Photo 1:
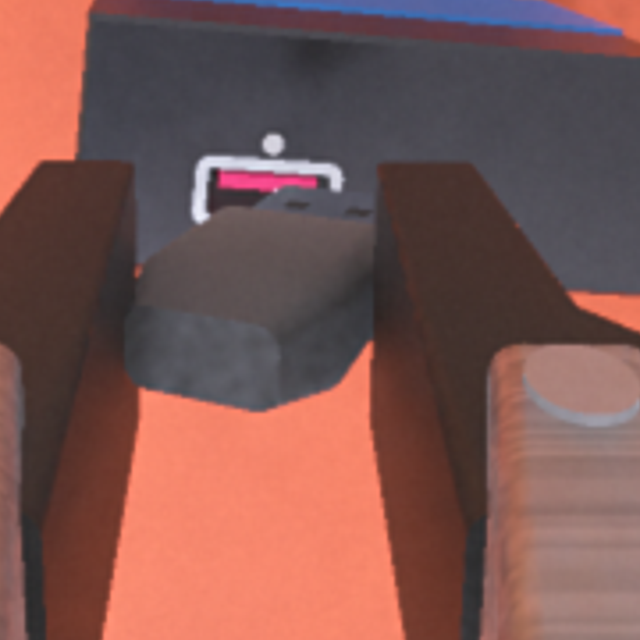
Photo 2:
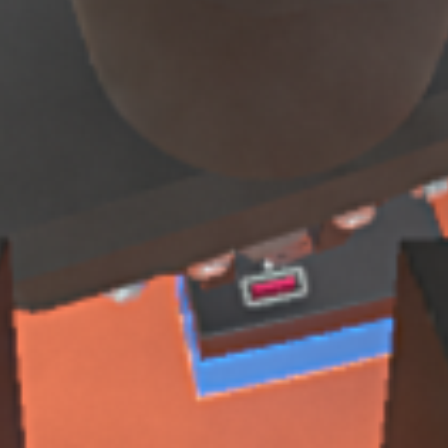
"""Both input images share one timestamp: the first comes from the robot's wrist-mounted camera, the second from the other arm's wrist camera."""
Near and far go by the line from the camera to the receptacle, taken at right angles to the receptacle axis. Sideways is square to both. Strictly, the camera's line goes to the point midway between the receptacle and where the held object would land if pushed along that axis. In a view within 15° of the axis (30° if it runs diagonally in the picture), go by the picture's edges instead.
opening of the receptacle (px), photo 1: (267, 194)
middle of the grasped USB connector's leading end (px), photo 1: (347, 216)
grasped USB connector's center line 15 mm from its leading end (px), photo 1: (286, 274)
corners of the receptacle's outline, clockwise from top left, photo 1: (208, 166), (331, 175), (326, 221), (203, 214)
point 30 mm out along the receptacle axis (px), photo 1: (310, 331)
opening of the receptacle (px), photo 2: (274, 286)
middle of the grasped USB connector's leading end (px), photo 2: (299, 247)
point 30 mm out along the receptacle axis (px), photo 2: (283, 230)
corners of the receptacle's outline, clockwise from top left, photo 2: (245, 282), (298, 271), (303, 290), (250, 301)
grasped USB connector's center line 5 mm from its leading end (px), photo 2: (290, 241)
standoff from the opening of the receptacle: 1.3 cm
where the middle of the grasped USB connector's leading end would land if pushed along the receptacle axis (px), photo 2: (295, 271)
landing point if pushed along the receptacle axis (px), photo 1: (325, 171)
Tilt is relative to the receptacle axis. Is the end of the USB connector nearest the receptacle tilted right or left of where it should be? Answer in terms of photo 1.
right
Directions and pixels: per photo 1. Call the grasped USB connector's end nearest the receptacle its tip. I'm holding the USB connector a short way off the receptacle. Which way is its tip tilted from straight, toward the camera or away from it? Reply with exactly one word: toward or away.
away
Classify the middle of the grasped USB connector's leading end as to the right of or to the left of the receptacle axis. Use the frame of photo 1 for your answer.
right
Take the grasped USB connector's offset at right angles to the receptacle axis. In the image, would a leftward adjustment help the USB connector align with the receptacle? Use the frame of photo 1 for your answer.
Yes
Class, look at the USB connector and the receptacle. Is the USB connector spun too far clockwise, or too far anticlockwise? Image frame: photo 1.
anticlockwise
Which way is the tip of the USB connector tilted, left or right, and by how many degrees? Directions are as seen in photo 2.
Right, 24.6 degrees
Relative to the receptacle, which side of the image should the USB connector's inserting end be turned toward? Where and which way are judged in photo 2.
Left
